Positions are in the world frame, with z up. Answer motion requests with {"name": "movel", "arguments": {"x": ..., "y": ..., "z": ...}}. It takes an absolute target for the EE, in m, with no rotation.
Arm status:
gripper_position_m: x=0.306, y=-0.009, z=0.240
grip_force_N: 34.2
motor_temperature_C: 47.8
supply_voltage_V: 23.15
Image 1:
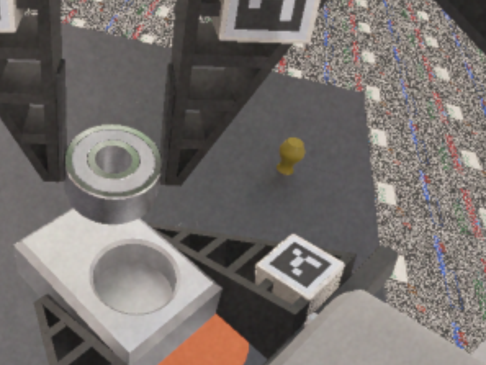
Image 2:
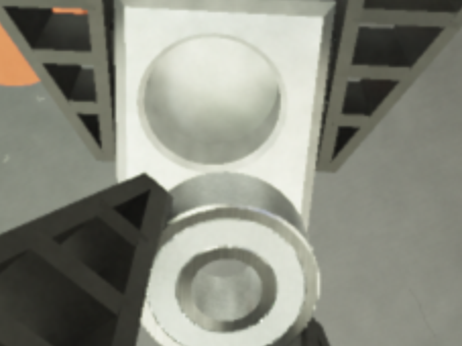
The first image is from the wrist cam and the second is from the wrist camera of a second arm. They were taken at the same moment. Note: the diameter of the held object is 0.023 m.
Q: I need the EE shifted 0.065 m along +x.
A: {"name": "movel", "arguments": {"x": 0.371, "y": -0.009, "z": 0.240}}
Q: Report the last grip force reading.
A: 34.2 N
